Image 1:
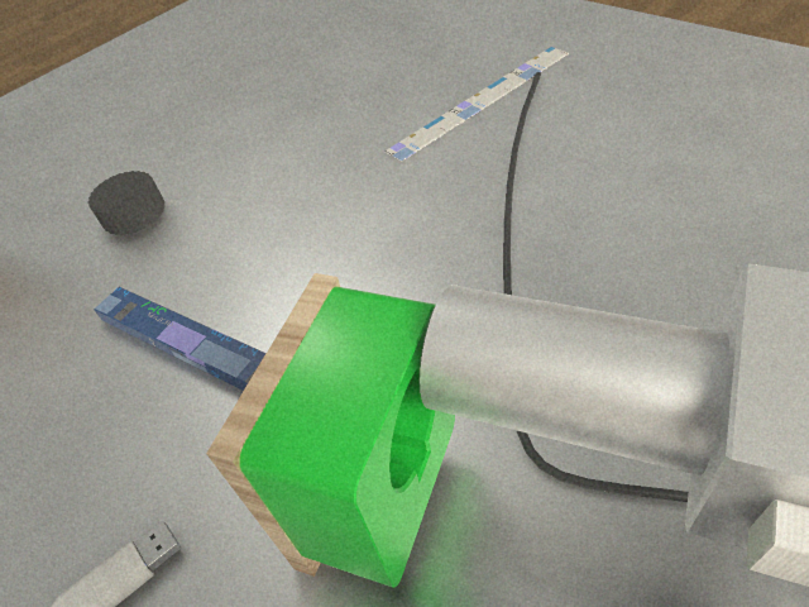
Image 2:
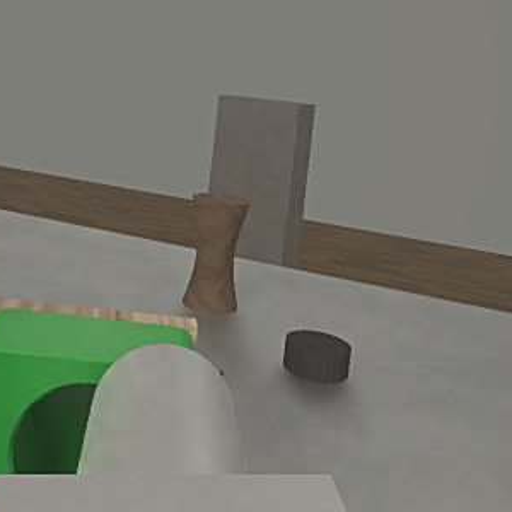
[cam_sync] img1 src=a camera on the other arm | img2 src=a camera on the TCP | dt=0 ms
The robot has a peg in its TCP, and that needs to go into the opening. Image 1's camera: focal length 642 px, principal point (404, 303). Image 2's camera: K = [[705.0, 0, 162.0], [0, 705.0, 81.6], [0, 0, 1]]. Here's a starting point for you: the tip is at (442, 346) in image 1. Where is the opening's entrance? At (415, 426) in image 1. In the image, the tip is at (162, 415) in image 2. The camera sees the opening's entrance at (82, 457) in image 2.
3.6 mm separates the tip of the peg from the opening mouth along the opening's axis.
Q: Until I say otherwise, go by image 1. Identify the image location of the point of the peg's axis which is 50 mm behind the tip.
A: (619, 383)
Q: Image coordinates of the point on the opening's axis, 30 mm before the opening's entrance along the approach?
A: (515, 451)
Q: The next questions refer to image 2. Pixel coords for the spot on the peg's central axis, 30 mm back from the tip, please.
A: (162, 480)
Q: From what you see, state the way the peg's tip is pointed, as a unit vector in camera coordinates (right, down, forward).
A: [0.00, 0.00, 1.00]
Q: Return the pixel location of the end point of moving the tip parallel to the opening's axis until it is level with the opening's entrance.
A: (162, 408)
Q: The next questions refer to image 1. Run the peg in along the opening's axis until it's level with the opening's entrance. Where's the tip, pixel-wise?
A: (430, 344)
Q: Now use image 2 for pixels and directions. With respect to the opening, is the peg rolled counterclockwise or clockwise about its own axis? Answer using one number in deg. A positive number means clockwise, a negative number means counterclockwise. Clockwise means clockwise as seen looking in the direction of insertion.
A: -6
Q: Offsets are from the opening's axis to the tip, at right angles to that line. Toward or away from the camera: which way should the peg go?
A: Away from the camera
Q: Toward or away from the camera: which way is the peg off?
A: Toward the camera
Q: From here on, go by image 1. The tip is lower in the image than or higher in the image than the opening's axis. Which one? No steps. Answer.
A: Higher
